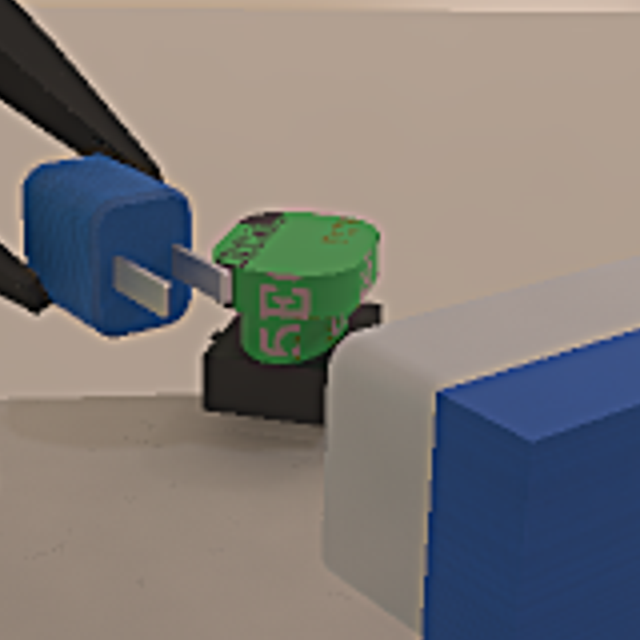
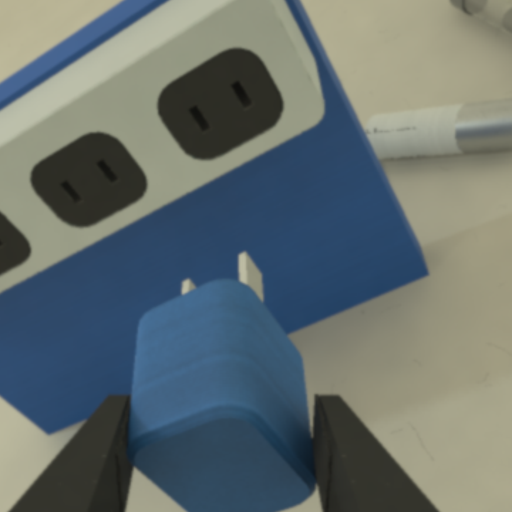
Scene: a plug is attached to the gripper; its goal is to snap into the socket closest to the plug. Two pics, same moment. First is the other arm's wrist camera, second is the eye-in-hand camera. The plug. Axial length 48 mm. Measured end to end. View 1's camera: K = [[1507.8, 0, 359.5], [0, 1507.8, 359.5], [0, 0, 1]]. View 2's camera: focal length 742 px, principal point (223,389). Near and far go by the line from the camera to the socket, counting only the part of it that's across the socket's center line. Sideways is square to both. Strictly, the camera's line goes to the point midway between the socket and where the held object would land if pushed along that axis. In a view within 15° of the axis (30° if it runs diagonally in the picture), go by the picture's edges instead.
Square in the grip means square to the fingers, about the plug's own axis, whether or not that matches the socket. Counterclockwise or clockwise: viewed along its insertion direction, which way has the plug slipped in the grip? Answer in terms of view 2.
It has slipped counterclockwise in the grip.

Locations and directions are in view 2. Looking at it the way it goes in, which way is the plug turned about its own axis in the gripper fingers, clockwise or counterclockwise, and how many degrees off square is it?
31° counterclockwise

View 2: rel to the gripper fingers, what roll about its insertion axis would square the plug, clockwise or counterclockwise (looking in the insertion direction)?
clockwise
